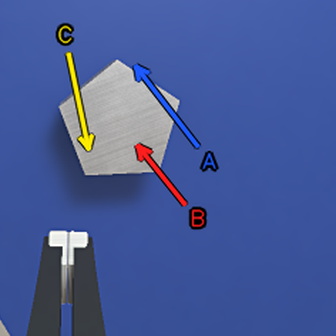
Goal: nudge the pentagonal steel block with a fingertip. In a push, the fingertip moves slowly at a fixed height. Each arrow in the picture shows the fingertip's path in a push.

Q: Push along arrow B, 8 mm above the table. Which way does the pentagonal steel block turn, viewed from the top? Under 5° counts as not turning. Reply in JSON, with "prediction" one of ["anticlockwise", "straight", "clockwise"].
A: {"prediction": "straight"}
